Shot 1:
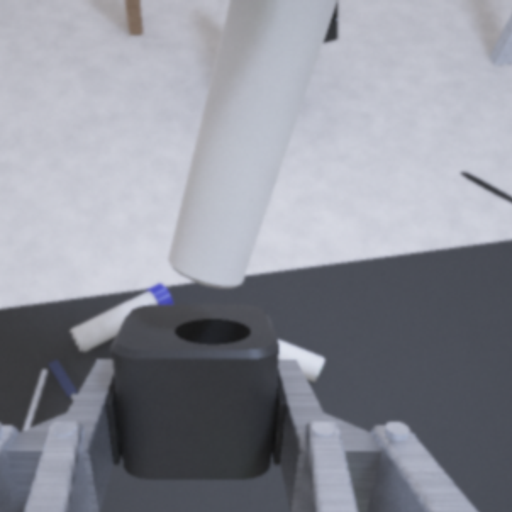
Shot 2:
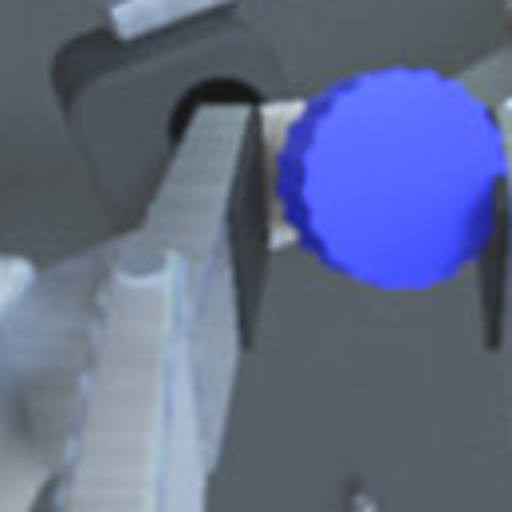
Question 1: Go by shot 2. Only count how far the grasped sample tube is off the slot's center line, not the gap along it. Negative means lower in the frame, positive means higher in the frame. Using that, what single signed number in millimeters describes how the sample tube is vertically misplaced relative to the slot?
-2.2 mm
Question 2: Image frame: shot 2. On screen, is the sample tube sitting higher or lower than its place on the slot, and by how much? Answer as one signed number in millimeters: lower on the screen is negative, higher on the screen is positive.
-2.2 mm
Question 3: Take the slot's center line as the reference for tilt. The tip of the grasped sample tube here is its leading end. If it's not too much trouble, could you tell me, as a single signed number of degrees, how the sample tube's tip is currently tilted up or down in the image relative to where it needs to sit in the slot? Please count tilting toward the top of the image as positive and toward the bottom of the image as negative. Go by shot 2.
-17°
